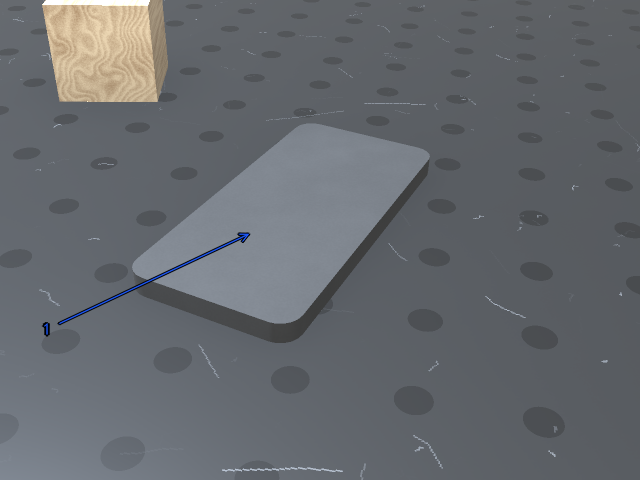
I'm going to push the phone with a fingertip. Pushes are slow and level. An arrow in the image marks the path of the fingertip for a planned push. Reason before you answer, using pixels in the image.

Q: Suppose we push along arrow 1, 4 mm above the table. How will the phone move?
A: Center of mass: [299, 212]
Path: [59, 323] to [248, 234]
Looking along the push, its line passes 1 mm left of the center of mass.
That leaves almost no lever to turn it.
Answer: It slides along with almost no turn.
